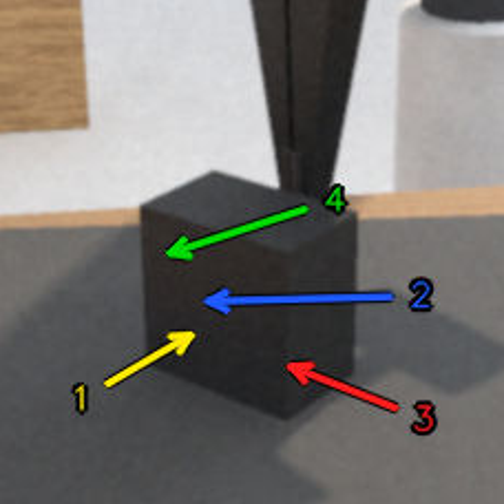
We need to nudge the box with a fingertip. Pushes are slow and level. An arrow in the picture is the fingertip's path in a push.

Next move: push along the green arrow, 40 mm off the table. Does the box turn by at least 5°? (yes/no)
yes
